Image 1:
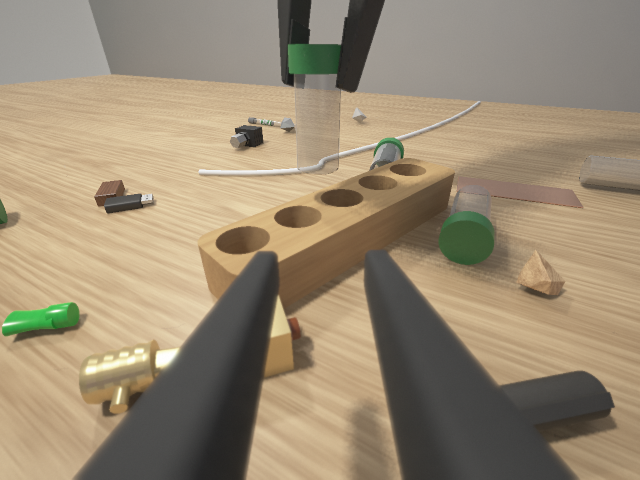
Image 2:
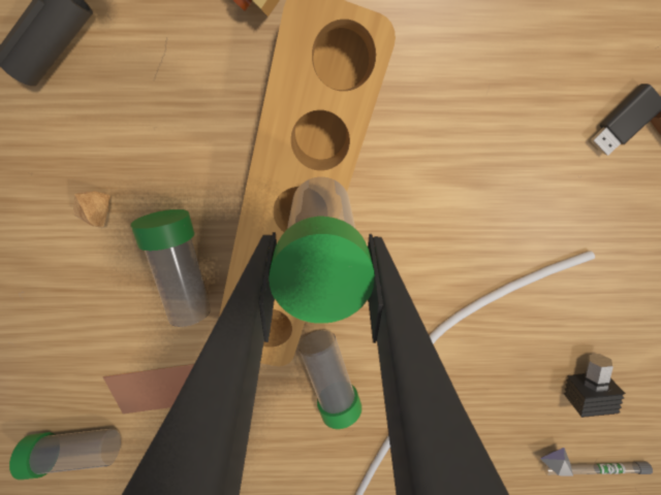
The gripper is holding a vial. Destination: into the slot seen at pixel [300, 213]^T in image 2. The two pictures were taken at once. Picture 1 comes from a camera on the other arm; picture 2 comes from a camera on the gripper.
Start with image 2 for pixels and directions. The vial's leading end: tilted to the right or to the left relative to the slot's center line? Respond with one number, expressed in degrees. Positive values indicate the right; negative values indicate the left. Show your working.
Leading end at (321, 203)
50 mm back along its center line: (321, 253)
If it were straight, that would be at (319, 247)
The difference has a component of 2.6 px to the right
At about 2.87 px/mm, that's 2.6 / 2.87 = 0.9 mm
Its rear end leans asin(0.9 / 50) = 1° that way, so its leading end points to the left
Answer: -1
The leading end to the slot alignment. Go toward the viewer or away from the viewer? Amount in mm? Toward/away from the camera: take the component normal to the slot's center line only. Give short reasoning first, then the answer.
Image 2: leading end at (321, 203), slot at (300, 213)
Image 1: leading end at (317, 168), slot at (341, 197)
Let g be the gap along the axis, d the offset away from image 2's camera, and s the offset to the right in image 2
s ≈ 9.8 mm
In image 2 it looks -6.2 mm out along the axis: 0.33 g + 0.94 d - 0.07 s = -6.2
In image 1 it looks 18.0 mm out along the axis: 0.91 g + 0.34 d + 0.23 s = 18.0
Solving: g = 22.4 mm, d = -13.7 mm
Answer: Away, 13.7 mm
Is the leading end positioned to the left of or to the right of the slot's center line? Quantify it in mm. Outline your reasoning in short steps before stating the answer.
Leading end at (321, 203), slot at (300, 213)
Gap along the axis ≈ 22.4 mm
Pushed straight in, it lands at (321, 190)
Its miss has a component of 18.5 px to the right
Scale that way ≈ 1.88 px/mm
Offset = 18.5 / 1.88 = 9.8 mm
Answer: Right, 9.8 mm
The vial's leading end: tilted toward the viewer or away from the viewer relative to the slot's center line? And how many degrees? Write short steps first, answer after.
Leading end at (321, 203)
50 mm back along its center line: (321, 253)
If it were straight, that would be at (319, 247)
The difference has a component of 5.3 px away from the viewer
At about 2.6 px/mm, that's 5.3 / 2.6 = 2.0 mm
Its rear end leans asin(2.0 / 50) = 2° that way, so its leading end points toward the viewer
Answer: Toward, 2 degrees
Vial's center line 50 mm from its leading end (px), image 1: (317, 82)
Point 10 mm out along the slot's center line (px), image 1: (342, 183)
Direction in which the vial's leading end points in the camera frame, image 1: [0.00, 0.87, 0.49]
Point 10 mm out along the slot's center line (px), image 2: (299, 219)
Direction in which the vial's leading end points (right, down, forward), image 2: [-0.04, -0.45, 0.89]
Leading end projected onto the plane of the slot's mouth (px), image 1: (318, 200)
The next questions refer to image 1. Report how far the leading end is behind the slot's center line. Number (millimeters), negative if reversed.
-5.3
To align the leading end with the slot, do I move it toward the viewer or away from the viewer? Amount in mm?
Away, 5.3 mm
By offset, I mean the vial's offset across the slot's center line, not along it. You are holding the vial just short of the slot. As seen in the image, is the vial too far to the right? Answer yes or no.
No
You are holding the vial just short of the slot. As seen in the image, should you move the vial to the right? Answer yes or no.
Yes
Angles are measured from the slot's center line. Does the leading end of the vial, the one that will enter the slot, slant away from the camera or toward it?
toward
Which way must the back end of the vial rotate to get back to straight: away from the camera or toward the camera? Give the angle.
Toward the camera, 2°
